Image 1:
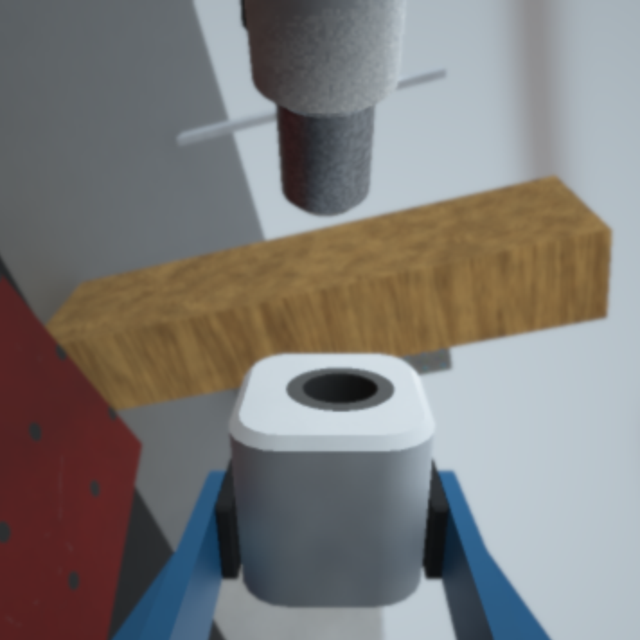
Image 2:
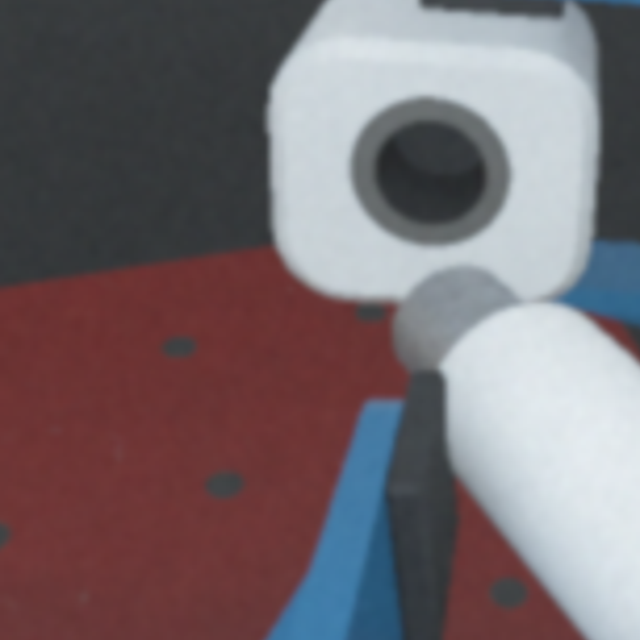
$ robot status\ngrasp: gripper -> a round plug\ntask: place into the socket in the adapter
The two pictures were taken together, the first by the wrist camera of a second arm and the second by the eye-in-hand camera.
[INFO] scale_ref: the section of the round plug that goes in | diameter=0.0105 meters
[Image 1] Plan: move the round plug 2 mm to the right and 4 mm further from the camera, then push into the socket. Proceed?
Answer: No. Swing the round plug's back end 28° further from the camera, pivoting on its leading end. Then make that move, and slide it straight in.
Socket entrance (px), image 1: (340, 387)
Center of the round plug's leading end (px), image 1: (325, 197)
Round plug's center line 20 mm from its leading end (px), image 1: (325, 5)
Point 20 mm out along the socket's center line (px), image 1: (341, 247)
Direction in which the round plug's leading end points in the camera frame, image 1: [-0.01, 0.55, 0.83]
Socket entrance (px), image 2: (430, 173)
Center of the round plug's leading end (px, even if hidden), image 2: (445, 315)
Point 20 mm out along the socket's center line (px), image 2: (407, 257)
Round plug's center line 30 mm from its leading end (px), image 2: (629, 507)
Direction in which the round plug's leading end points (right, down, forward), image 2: [-0.49, -0.41, 0.77]
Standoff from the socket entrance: 27 mm
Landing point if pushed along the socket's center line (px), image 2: (469, 194)
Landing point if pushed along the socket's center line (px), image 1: (326, 398)
